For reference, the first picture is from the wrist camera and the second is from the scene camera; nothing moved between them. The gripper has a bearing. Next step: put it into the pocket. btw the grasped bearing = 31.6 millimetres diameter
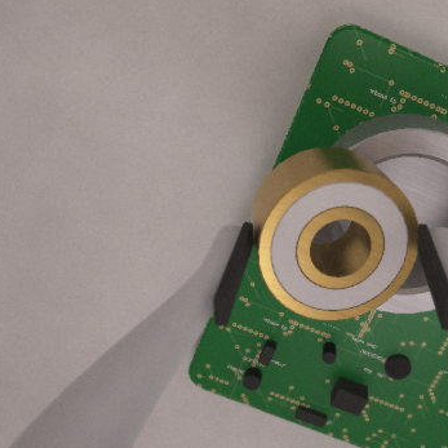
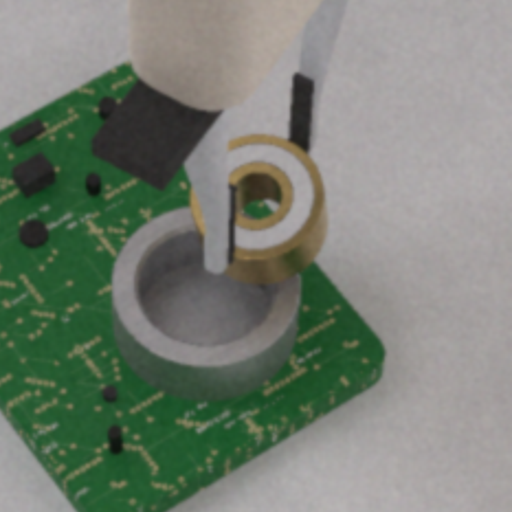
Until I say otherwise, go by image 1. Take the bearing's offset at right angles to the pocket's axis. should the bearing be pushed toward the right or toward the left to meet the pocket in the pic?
toward the right
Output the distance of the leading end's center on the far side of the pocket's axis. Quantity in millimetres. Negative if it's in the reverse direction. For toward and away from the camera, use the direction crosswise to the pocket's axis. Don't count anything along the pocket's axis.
-7.0
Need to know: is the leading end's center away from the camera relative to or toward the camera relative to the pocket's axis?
toward
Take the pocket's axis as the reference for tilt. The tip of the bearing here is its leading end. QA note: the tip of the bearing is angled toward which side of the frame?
Left
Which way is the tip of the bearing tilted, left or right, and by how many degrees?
Left, 12 degrees
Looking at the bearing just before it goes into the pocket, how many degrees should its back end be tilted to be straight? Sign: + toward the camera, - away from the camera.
+2°
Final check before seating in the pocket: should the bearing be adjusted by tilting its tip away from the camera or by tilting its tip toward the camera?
It should be adjusted by tilting its tip 2° away from the camera.
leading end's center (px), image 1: [324, 218]
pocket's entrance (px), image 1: [407, 227]
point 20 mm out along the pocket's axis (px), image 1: [420, 267]
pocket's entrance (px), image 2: [206, 283]
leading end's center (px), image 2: [262, 222]
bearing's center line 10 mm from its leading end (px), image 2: [258, 205]
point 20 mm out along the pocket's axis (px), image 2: [206, 236]
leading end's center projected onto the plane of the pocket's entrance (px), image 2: [261, 236]
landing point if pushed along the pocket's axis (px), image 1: [324, 208]
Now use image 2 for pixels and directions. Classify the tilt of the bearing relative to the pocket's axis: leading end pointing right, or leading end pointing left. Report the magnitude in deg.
6 deg right
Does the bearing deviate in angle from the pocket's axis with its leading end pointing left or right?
right
